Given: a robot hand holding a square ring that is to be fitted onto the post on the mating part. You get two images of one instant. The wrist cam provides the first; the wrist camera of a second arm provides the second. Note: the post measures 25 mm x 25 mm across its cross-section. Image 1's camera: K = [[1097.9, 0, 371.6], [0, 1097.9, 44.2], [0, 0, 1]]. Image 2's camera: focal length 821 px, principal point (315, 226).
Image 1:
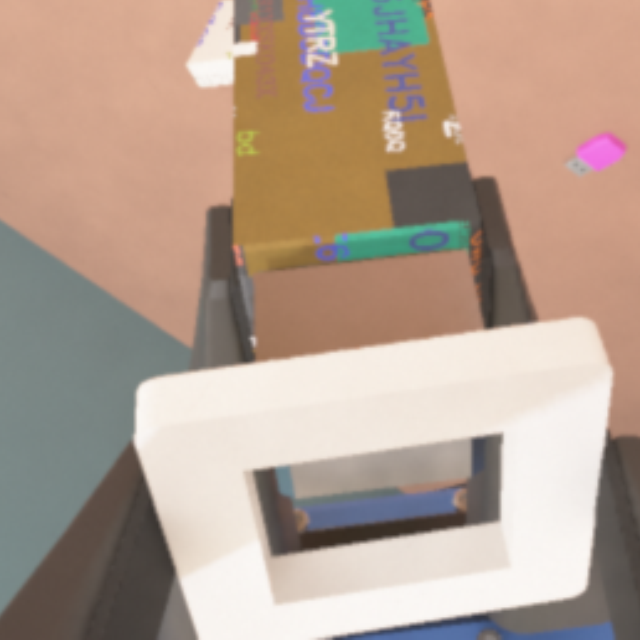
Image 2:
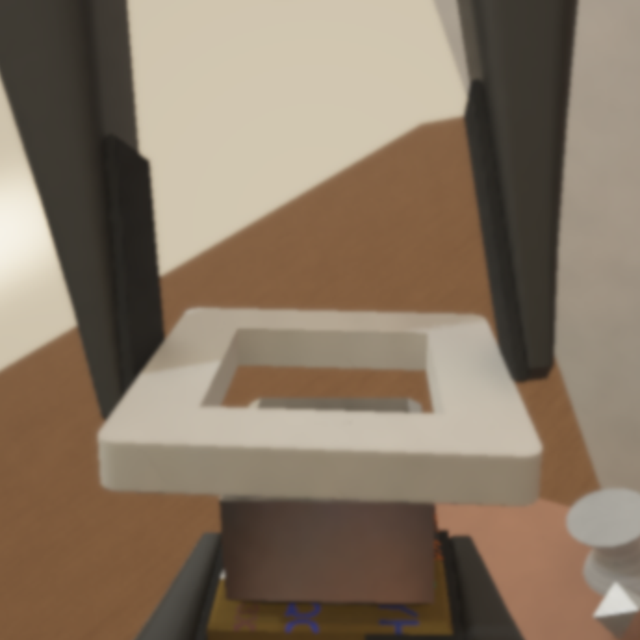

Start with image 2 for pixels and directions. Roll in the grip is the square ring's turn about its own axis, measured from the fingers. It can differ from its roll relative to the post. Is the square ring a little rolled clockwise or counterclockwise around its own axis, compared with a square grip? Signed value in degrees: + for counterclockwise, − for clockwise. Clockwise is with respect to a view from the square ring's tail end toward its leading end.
0
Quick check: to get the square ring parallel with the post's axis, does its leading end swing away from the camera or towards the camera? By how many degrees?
Away, 2°
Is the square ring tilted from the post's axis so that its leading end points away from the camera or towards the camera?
Towards
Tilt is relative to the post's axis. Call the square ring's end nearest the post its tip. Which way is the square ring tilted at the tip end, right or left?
Left
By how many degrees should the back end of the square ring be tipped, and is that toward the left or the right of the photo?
2°, toward the left.
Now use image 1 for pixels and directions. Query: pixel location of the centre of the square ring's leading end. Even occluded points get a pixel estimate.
(380, 475)
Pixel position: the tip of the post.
(379, 440)
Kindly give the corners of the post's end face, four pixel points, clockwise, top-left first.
(276, 398), (472, 375), (471, 477), (295, 498)
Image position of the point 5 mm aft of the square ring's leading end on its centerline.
(387, 517)
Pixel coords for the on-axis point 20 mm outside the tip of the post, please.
(400, 624)
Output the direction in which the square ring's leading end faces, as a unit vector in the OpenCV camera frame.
[-0.13, -0.60, 0.79]
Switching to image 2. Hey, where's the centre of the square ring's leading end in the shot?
(326, 406)
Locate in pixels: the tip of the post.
(330, 433)
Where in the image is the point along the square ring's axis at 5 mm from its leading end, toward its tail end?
(327, 370)
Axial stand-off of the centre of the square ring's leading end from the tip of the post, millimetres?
4.0 mm
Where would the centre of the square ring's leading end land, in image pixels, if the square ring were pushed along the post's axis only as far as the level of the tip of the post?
(327, 435)
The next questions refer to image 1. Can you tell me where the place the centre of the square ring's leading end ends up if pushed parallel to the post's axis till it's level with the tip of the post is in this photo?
(377, 442)
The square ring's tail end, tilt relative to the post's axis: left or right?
Right
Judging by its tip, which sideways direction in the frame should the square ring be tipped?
Right
